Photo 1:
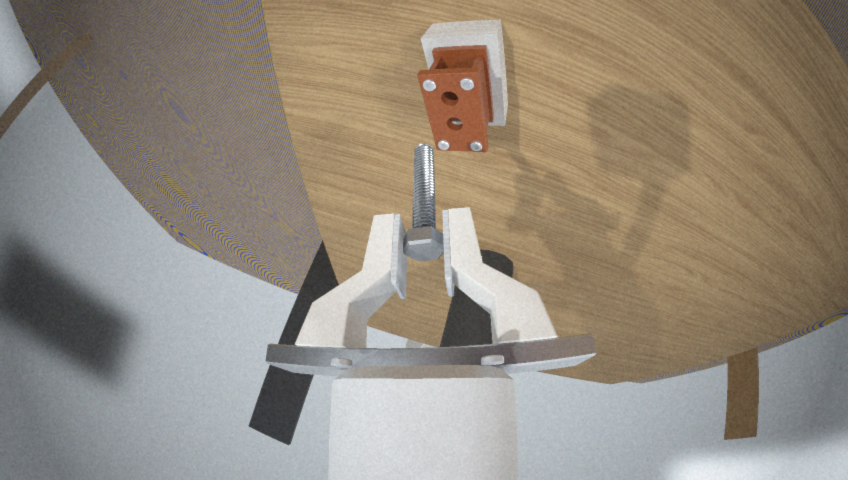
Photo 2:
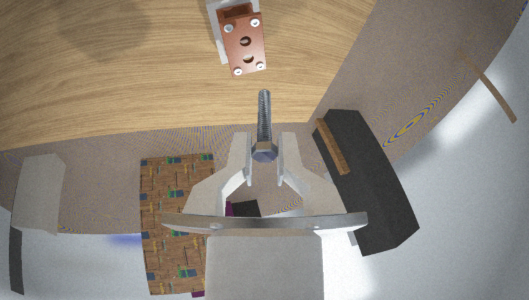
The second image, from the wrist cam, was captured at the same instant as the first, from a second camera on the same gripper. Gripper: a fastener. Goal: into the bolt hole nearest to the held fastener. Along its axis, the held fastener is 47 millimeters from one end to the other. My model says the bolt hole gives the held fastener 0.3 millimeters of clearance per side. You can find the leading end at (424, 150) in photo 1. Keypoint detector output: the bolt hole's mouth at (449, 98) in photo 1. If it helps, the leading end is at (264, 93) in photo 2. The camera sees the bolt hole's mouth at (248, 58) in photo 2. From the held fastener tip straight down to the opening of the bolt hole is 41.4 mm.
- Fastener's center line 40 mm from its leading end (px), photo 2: (264, 145)
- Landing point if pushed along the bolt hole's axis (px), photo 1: (446, 95)

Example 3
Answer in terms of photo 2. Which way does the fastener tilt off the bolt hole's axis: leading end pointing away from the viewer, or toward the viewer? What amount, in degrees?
Away, 5 degrees
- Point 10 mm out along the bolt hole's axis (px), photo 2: (251, 65)
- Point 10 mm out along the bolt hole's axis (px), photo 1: (445, 109)
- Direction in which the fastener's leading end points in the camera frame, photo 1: [0.00, -0.85, 0.53]
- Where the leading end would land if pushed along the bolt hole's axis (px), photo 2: (250, 60)

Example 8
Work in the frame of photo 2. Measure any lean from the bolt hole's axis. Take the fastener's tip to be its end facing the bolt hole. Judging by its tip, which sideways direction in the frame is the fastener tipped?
Right

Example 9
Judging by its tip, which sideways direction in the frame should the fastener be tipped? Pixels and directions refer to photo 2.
Left
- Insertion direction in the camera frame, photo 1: [0.26, -0.83, 0.48]

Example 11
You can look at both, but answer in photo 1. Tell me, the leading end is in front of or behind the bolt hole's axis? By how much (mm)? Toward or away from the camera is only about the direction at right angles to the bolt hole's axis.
In front, 0.9 mm

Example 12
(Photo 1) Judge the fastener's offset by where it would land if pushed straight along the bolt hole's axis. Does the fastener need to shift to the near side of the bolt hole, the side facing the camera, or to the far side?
far
